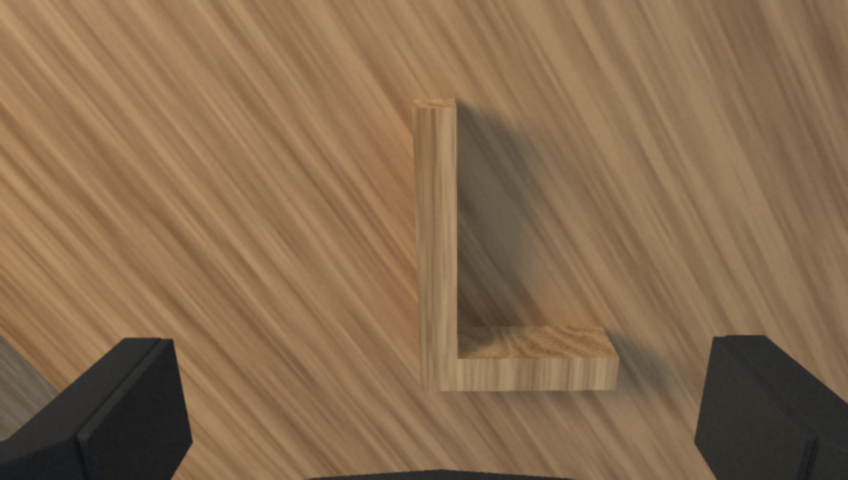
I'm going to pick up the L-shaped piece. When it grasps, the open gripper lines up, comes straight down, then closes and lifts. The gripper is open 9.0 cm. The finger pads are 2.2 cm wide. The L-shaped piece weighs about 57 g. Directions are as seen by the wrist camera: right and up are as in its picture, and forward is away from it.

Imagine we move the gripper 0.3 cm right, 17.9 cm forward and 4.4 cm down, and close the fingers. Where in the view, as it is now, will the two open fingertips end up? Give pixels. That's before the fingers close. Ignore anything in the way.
(344, 383) and (529, 382)

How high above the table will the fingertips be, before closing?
1.1 cm

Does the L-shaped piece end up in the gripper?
No.

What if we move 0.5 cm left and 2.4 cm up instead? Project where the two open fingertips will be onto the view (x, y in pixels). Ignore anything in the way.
(157, 254) and (673, 250)

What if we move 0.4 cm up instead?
(182, 368) and (699, 367)

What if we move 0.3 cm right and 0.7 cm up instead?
(200, 352) and (718, 351)
